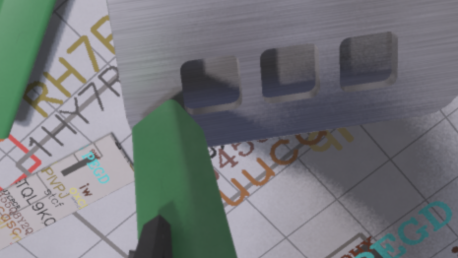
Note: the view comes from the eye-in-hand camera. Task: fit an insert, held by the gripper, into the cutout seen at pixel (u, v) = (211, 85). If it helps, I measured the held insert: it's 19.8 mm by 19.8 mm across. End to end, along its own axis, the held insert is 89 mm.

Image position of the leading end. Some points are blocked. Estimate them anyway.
[167, 130]

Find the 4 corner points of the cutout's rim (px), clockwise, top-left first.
[178, 62], [238, 53], [243, 107], [185, 116]

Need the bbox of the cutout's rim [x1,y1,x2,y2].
[178, 53, 243, 116]

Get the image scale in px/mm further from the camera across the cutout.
2.5

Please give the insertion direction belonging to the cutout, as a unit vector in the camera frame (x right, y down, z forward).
[-0.07, -0.39, 0.92]

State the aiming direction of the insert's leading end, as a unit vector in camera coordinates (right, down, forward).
[-0.07, -0.42, 0.90]

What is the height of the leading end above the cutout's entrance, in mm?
11.4 mm

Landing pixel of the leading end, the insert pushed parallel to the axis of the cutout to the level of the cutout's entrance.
[165, 117]

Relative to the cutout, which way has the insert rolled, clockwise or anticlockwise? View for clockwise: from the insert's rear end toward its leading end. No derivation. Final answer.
Anticlockwise

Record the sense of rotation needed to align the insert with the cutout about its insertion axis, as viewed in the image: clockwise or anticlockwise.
clockwise

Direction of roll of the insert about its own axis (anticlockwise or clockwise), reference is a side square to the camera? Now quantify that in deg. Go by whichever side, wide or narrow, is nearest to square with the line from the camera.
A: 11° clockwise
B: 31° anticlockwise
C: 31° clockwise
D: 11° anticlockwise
B

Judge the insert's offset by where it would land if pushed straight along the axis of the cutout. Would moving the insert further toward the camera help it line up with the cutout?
Yes

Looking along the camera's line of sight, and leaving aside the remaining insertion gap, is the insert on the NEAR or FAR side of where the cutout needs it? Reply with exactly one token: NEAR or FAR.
FAR

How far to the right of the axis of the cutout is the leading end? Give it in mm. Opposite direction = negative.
-19.3

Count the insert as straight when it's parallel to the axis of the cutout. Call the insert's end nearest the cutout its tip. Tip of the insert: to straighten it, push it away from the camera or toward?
Away
